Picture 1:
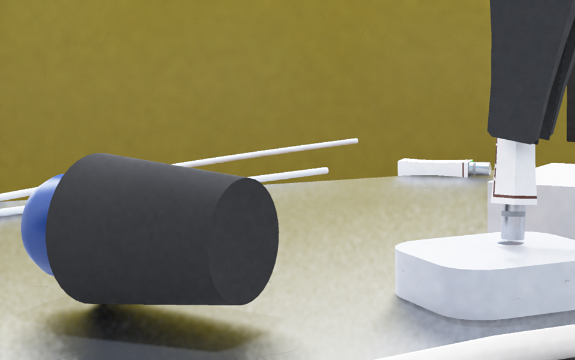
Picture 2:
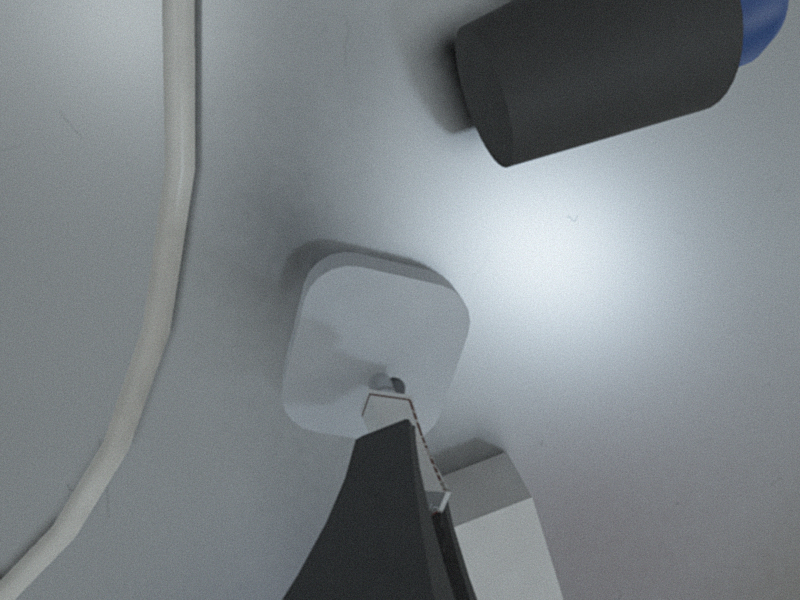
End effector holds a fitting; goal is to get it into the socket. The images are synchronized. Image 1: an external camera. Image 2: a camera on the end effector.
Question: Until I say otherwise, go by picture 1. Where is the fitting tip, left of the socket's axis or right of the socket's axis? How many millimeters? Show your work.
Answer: Leading end at [512, 239], socket at [510, 242]
Gap along the axis ≈ 1.5 mm
Pushed straight in, it lands at [512, 246]
Its miss has a component of 1.7 px right
Scale that way ≈ 4.46 px/mm
Offset = 1.7 / 4.46 = 0.4 mm
So: 0.4 mm right

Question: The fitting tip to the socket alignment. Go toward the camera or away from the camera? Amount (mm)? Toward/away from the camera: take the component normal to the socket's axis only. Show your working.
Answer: Picture 1: leading end at [512, 239], socket at [510, 242]
Picture 2: leading end at [379, 382], socket at [392, 389]
Let g be the gap along the axis, d the offset away from picture 1's camera, and s the offset to the right in picture 1
s ≈ 0.4 mm
In picture 1 it looks 0.7 mm out along the axis: 0.98 g + 0.18 d = 0.7
In picture 2 it looks -2.4 mm out along the axis: 0.51 g + 0.77 d + 0.39 s = -2.4
Solving: g = 1.5 mm, d = -4.3 mm
So: 4.3 mm away
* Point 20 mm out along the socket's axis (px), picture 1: [510, 156]
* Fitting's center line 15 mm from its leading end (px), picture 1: [514, 173]
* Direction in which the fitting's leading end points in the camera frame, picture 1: [-0.03, 1.00, 0.02]
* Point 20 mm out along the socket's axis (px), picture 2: [407, 438]
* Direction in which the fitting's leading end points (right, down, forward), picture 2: [-0.21, -0.45, 0.87]
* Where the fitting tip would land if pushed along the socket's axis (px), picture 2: [378, 379]
